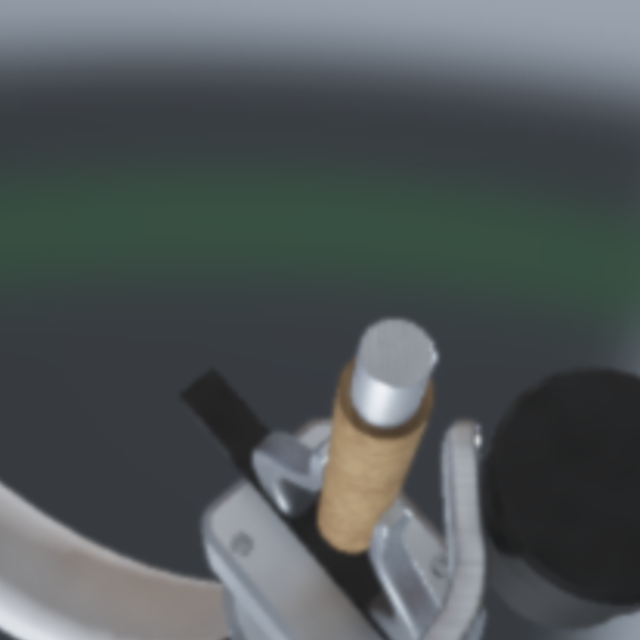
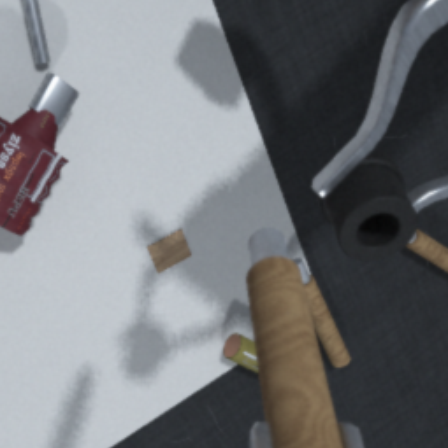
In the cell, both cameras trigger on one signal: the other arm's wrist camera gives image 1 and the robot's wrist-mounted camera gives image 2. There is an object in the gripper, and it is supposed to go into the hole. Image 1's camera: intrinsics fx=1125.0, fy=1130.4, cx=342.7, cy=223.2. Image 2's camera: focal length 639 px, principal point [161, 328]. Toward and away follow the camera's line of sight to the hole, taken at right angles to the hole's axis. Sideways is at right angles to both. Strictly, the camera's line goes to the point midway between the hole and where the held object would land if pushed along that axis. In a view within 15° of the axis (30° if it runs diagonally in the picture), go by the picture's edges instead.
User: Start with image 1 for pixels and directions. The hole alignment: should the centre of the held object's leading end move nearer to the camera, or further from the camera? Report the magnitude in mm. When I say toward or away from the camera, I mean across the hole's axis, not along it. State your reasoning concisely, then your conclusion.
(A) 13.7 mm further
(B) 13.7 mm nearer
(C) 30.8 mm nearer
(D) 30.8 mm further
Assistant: Image 1: tip at [396, 353], hole at [561, 536]
Image 2: tip at [266, 241], hole at [378, 231]
Let g be the gap along the axis, d the offset away from image 1's camera, and s the offset to the right in image 1
s ≈ -27.1 mm
In image 1 it looks -3.9 mm out along the axis: 0.31 g - 0.9 d - 0.29 s = -3.9
In image 2 it looks -10.0 mm out along the axis: 0.64 g + 0.43 d + 0.63 s = -10.0
Solving: g = 1.8 mm, d = 13.7 mm
=> B
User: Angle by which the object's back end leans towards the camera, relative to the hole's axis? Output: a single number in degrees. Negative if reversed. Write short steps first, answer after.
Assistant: Tip at [396, 353]
50 mm back along its center line: [367, 460]
If it were straight, that would be at [376, 467]
The difference has a component of 2.3 px further from the camera
At about 5.78 px/mm, that's 2.3 / 5.78 = 0.4 mm
Its back end leans asin(0.4 / 50) = 0° that way
=> 0
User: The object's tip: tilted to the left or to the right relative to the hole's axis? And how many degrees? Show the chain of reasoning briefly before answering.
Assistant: Tip at [396, 353]
50 mm back along its center line: [367, 460]
If it were straight, that would be at [376, 467]
The difference has a component of 10.9 px to the left
At about 5.93 px/mm, that's 10.9 / 5.93 = 1.8 mm
Its back end leans asin(1.8 / 50) = 2° that way, so its tip points to the right
=> 2° right
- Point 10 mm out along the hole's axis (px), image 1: [546, 555]
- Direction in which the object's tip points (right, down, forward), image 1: [0.06, -0.46, -0.88]
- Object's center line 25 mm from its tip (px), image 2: [278, 302]
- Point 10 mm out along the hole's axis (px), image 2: [388, 253]
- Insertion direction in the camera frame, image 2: [-0.03, -0.69, 0.72]
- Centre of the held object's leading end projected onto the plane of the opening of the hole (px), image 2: [265, 237]
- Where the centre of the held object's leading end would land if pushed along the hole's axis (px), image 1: [397, 348]
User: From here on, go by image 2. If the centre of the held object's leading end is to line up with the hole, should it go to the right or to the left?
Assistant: Right
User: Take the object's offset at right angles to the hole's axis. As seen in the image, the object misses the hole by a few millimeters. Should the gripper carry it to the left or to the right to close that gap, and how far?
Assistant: To the right, 28.2 mm
